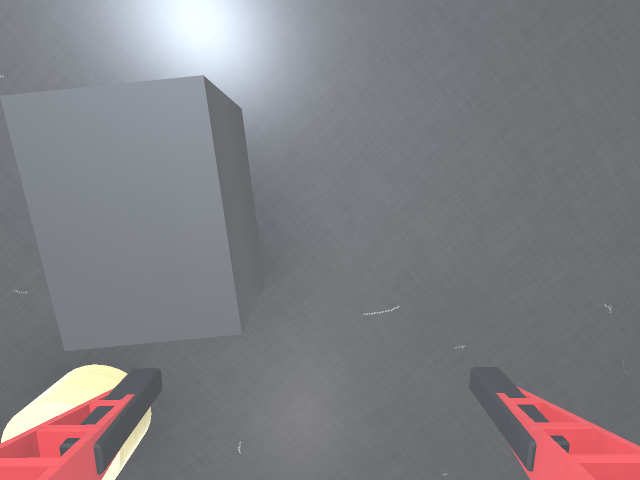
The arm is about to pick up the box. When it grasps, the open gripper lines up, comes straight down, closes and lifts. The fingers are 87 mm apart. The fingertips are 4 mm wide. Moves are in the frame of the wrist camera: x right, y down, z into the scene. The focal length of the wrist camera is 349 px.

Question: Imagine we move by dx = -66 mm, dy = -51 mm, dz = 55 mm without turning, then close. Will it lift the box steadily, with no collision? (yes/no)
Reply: yes
